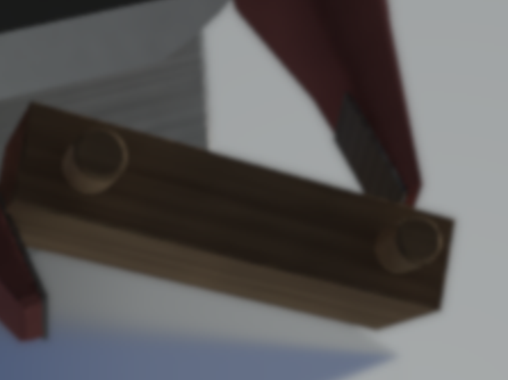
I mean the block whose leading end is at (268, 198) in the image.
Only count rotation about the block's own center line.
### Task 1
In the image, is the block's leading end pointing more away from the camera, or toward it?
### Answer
Toward
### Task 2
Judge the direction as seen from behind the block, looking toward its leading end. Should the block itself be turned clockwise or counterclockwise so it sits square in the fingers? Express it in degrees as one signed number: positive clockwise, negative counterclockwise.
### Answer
30
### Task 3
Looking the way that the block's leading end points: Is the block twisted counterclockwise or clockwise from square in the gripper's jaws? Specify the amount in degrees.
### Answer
30° counterclockwise
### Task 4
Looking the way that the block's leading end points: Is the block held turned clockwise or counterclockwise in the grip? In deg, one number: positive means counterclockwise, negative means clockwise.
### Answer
30
